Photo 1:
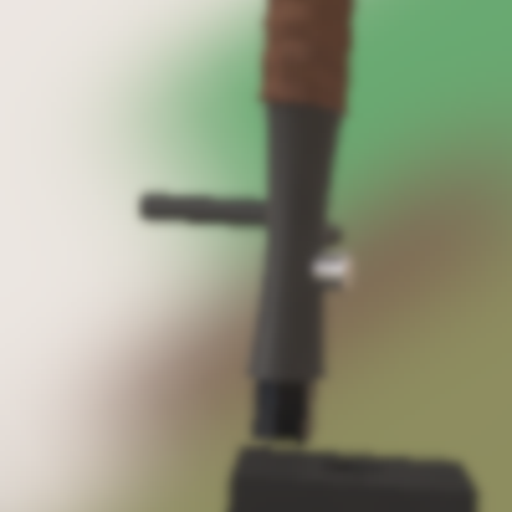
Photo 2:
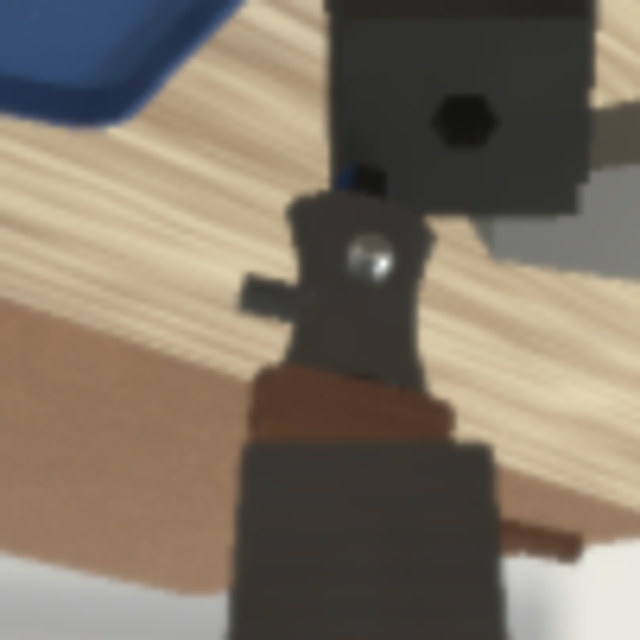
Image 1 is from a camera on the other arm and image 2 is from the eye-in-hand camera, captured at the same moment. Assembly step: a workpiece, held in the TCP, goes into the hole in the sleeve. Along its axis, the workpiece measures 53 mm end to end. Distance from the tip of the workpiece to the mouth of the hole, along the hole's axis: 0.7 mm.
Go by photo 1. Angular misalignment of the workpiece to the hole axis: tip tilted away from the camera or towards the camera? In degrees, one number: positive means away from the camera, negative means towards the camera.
-1

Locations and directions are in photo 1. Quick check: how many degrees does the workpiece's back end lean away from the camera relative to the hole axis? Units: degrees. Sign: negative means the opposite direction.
1

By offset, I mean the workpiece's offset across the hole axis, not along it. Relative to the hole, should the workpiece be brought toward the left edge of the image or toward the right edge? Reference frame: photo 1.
It should be brought toward the right edge.

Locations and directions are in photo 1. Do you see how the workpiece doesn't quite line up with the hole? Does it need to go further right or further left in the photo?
It needs to go further right.

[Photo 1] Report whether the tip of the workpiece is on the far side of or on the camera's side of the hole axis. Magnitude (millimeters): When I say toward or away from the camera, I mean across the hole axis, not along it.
far side, 8 mm
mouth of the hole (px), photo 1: (352, 467)
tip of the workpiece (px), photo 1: (281, 440)
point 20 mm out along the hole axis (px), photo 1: (374, 198)
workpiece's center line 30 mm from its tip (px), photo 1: (307, 59)
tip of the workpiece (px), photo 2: (362, 188)
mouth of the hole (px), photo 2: (464, 121)
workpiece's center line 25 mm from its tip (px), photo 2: (354, 396)
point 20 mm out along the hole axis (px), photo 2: (476, 274)
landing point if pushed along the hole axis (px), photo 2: (362, 183)
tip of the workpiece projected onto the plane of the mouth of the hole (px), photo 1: (281, 449)

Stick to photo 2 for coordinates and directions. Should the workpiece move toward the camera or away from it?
toward
